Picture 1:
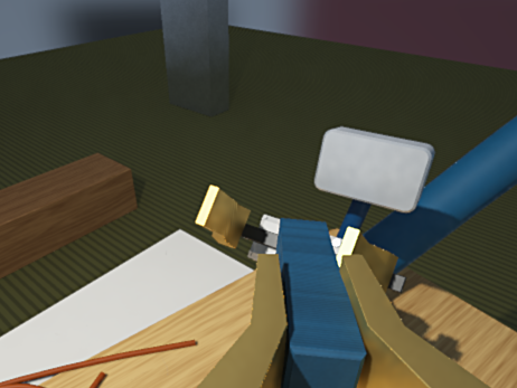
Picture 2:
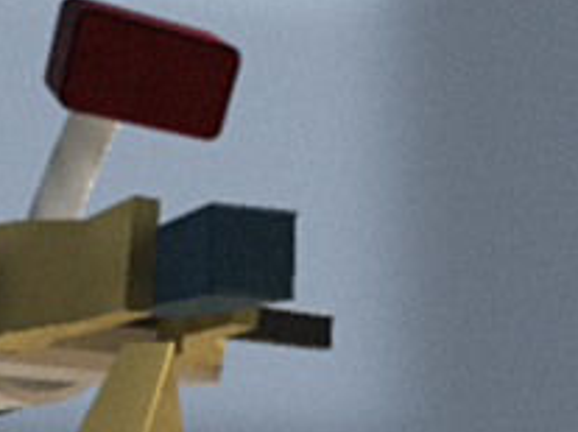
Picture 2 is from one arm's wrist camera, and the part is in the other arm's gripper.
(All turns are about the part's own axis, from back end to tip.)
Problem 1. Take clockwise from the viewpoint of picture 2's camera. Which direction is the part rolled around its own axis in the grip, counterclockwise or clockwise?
Counterclockwise
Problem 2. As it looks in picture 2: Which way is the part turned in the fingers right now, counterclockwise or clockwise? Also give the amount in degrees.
Counterclockwise, 4.1°
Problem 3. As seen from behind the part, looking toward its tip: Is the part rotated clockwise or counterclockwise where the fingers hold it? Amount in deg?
Clockwise, 4.1°
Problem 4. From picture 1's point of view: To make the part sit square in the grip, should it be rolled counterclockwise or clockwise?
Counterclockwise
